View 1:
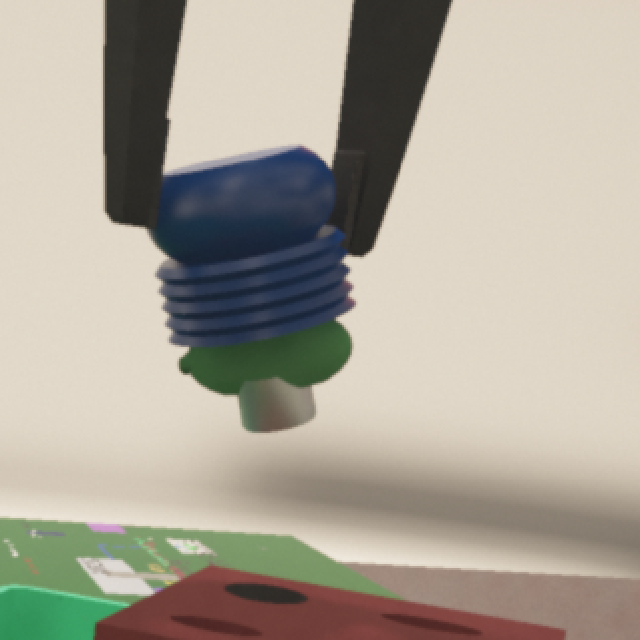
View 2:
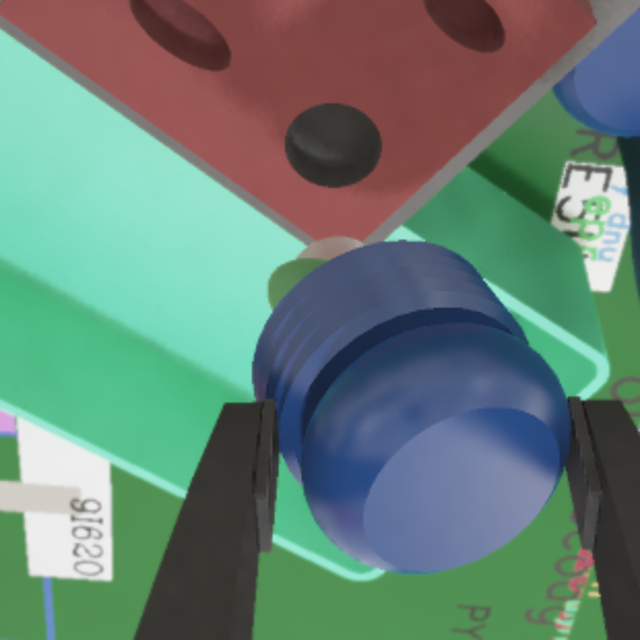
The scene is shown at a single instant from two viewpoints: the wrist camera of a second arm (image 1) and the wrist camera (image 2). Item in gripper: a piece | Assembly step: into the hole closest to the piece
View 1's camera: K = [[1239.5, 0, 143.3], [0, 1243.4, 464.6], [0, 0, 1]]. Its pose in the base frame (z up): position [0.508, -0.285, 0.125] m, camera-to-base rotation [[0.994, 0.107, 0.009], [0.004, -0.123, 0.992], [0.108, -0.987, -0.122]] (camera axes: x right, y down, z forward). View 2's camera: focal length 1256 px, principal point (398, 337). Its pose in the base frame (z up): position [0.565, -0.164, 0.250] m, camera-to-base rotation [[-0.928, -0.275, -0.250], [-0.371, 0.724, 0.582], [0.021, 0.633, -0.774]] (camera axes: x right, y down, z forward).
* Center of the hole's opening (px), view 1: (265, 593)
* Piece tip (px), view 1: (279, 421)
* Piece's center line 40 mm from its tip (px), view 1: (237, 195)
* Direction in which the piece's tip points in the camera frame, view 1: [0.21, 0.94, 0.27]
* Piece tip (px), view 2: (329, 275)
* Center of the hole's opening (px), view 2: (333, 146)
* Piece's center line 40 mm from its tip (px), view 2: (442, 458)
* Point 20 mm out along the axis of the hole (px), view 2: (330, 217)
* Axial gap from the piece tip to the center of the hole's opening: 30.7 mm
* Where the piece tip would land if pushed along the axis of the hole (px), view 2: (333, 160)
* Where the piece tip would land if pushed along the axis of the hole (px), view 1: (259, 589)
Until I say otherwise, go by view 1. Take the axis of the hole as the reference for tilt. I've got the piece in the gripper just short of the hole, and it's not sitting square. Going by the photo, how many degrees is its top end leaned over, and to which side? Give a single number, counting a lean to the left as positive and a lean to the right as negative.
17°
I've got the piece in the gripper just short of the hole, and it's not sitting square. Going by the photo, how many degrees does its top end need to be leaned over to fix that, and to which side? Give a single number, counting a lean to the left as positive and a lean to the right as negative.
-17°
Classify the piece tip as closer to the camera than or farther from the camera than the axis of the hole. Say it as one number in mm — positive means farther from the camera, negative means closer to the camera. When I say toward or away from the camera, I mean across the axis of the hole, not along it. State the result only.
2.2
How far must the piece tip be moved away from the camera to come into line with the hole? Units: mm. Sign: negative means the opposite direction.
-2.2
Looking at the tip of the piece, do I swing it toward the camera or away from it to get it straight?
Toward
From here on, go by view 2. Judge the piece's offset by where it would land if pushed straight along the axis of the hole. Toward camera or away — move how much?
2.5 mm toward the camera.
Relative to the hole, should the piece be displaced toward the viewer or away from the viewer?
Toward the viewer
